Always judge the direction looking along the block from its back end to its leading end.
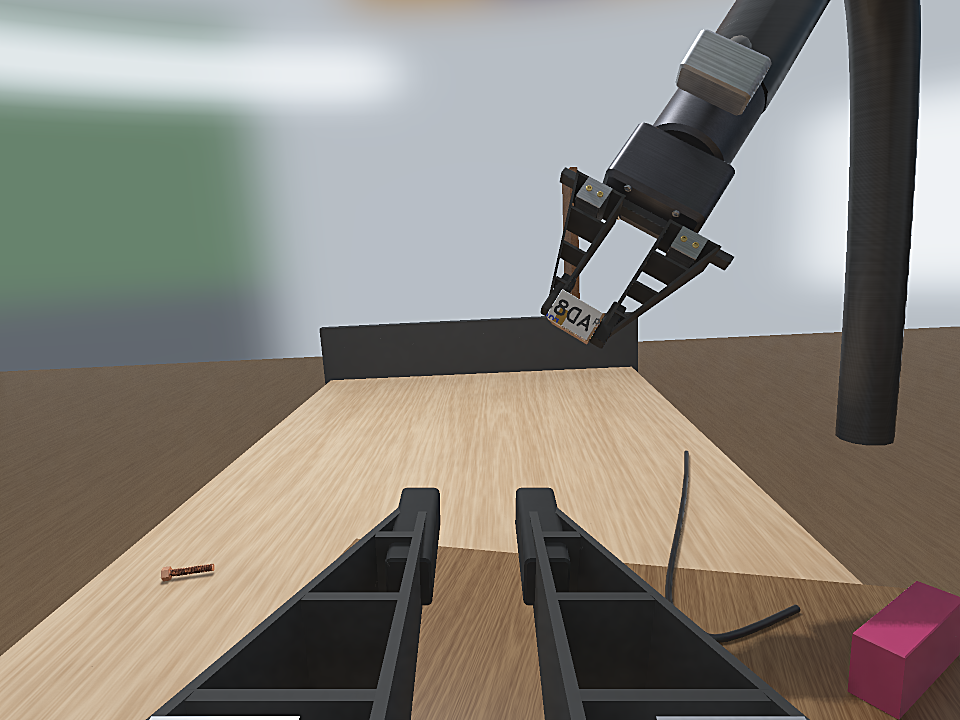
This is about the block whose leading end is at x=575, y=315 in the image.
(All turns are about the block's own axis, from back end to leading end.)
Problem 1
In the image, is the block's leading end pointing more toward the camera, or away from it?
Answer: Toward
